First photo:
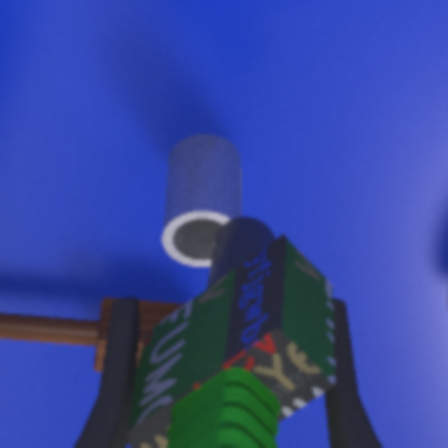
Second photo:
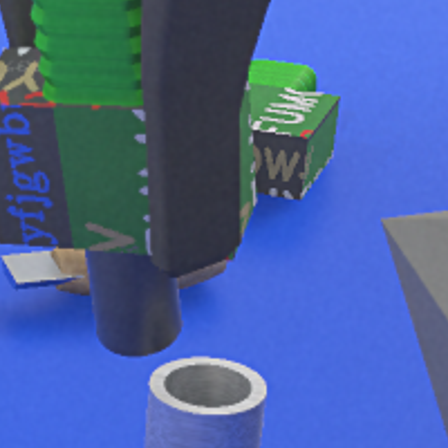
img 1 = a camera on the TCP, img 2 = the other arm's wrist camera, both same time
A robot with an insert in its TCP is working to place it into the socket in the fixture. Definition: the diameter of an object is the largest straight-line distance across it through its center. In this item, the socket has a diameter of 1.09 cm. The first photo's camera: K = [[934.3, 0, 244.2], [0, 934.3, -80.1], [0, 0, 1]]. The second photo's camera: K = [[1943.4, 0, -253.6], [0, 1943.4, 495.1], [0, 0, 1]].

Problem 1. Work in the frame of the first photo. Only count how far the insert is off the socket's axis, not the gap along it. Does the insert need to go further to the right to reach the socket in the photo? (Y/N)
N
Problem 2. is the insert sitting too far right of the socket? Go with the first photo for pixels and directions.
yes
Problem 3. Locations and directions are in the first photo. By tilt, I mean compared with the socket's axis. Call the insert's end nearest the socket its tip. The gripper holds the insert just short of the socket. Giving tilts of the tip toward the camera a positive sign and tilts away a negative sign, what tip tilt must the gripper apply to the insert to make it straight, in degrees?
+14°
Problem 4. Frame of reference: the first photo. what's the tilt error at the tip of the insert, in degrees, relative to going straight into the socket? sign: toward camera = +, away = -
-14°
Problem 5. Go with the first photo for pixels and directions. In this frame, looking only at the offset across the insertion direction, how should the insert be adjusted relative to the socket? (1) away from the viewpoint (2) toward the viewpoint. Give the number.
1
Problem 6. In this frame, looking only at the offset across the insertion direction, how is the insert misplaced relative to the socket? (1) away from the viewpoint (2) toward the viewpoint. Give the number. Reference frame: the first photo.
2
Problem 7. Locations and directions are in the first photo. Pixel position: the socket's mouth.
(202, 239)
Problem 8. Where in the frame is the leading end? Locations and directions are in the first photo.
(245, 242)
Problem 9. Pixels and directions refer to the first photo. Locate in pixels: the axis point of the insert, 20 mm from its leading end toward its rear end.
(236, 321)
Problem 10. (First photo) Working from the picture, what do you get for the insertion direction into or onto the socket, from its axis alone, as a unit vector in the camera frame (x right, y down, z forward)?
[-0.02, -0.50, 0.87]
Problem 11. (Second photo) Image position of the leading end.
(139, 330)
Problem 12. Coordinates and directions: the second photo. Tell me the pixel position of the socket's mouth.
(207, 385)
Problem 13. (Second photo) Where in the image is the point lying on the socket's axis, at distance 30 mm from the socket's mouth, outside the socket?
(229, 164)
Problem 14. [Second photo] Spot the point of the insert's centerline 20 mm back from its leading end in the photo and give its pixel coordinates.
(123, 203)
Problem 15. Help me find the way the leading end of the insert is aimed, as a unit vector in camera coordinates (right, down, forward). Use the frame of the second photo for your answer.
[0.23, 0.71, 0.67]
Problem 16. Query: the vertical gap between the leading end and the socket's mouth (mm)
5.5
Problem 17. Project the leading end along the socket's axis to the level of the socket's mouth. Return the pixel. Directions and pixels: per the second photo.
(136, 368)
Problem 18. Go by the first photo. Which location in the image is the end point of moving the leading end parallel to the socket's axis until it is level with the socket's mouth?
(245, 217)
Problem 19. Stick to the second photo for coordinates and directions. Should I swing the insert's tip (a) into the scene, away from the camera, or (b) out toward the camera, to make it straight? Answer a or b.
b
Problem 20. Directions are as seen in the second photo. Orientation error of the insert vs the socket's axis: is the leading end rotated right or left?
right
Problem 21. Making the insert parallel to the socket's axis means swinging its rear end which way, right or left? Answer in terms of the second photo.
right
